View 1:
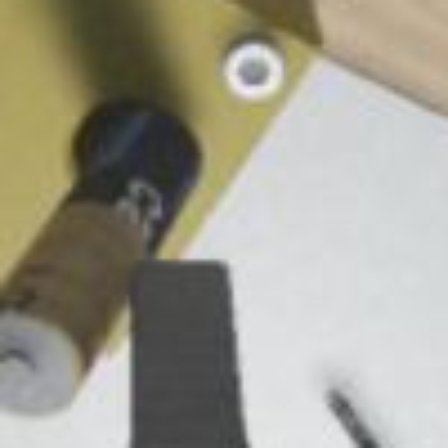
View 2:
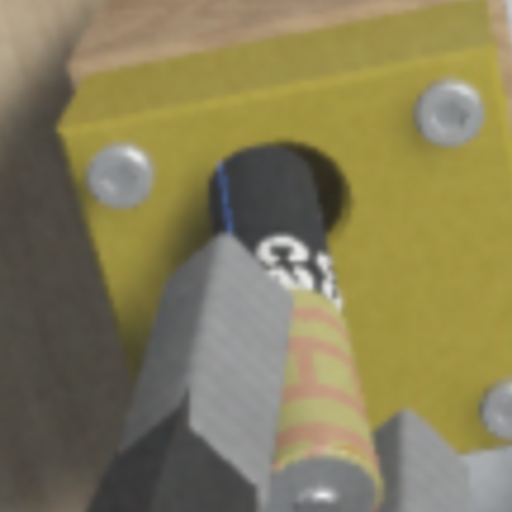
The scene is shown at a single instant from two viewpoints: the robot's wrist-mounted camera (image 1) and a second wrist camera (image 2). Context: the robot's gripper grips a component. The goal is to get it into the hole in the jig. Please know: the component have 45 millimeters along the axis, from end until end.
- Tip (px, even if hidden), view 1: (155, 154)
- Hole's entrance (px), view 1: (125, 152)
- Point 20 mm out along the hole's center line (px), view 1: (123, 239)
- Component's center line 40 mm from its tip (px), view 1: (35, 343)
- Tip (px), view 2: (260, 187)
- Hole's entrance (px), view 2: (285, 201)
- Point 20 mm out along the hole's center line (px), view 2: (271, 292)
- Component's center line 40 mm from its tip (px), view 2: (310, 466)
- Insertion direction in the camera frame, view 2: [0.01, -0.32, 0.95]
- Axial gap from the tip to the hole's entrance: 1 mm
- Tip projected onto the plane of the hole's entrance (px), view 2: (261, 182)
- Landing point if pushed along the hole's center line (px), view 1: (155, 149)
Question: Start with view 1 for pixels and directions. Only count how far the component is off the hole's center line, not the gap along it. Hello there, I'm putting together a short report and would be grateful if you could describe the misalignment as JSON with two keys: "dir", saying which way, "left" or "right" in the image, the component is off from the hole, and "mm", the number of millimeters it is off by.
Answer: {"dir": "right", "mm": 3}
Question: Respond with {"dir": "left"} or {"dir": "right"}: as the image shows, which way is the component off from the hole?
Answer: {"dir": "right"}
